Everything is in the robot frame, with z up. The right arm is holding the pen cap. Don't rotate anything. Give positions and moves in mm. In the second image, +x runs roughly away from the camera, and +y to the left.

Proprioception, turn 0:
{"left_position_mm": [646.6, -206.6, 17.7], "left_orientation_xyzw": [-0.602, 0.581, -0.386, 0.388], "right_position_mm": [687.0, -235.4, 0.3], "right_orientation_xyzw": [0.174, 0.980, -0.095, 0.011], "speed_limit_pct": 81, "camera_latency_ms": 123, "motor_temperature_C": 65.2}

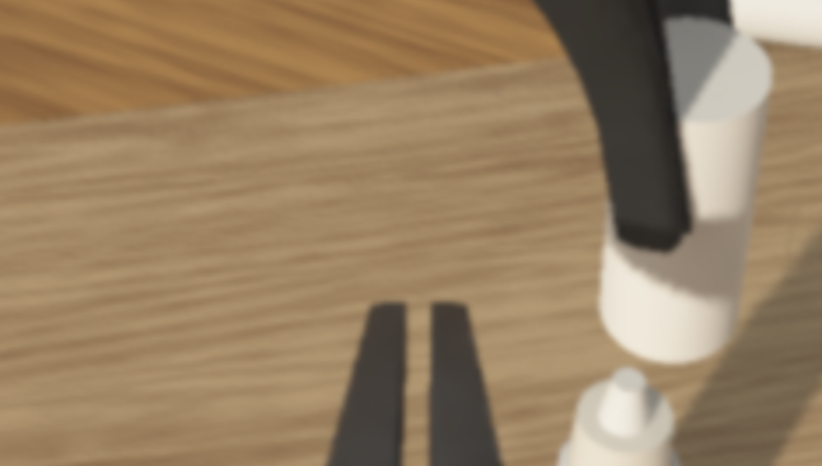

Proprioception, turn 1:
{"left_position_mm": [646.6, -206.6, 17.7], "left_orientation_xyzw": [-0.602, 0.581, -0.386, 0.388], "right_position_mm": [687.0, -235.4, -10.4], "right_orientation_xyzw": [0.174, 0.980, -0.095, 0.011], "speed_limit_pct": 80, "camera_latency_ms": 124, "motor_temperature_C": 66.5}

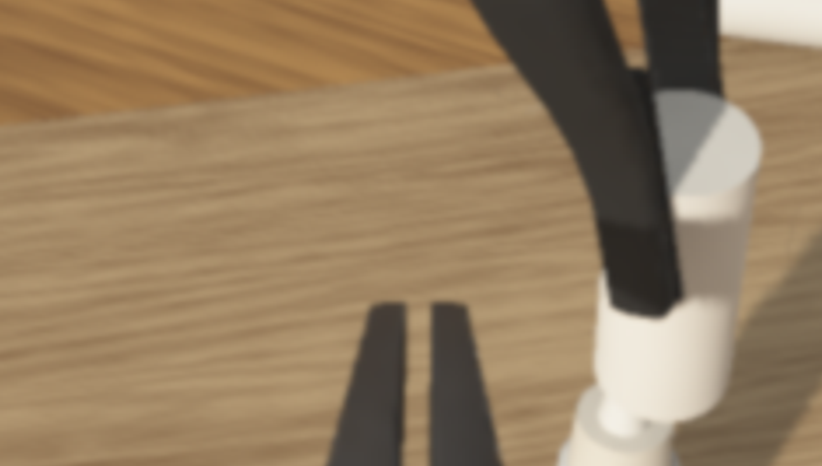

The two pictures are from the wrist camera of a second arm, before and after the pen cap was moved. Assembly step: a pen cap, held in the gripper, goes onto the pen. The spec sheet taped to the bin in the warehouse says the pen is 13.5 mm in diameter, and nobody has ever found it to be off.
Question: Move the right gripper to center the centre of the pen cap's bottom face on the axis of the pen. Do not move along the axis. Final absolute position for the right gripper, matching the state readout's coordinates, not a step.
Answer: [685.4, -231.3, -10.4]

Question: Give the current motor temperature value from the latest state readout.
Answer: 66.5 C
